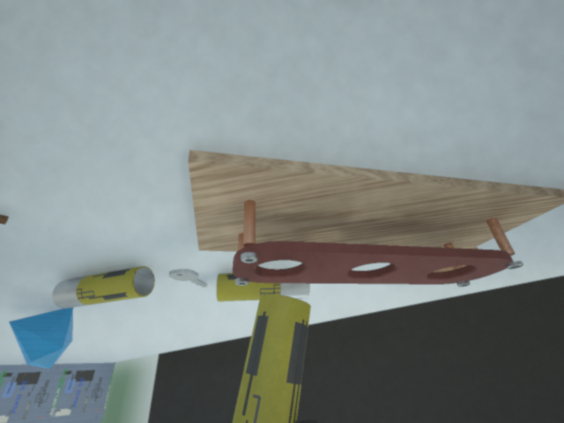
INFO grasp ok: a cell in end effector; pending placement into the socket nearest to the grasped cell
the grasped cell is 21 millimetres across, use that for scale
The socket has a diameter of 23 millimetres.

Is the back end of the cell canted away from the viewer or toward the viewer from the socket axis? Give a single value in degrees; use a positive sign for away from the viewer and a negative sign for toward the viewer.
0.6
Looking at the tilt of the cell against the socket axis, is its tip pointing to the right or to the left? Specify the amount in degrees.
13.4° right
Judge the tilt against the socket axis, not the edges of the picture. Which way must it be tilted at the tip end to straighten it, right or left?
left
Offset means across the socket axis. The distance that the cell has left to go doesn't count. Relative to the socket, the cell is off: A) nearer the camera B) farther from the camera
A
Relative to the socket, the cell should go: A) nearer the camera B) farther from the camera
B
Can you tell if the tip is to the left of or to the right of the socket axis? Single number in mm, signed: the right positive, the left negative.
1.4
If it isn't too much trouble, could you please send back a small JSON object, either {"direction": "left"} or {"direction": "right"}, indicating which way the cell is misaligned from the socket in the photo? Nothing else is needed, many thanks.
{"direction": "right"}
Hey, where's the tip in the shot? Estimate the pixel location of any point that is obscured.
(285, 301)
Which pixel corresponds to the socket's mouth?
(280, 269)
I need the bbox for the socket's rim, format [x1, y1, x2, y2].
[254, 260, 305, 277]
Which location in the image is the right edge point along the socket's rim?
(305, 268)
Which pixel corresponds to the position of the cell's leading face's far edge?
(285, 306)
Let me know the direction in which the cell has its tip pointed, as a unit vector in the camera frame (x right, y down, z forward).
[0.18, -0.85, 0.49]
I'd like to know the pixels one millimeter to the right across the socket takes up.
2.2
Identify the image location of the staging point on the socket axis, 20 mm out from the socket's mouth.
(282, 316)
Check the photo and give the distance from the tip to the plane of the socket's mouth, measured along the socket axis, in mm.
15.0
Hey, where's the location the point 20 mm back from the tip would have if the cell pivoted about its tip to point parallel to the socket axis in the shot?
(288, 356)
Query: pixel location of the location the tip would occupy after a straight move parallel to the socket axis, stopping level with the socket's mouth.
(283, 265)
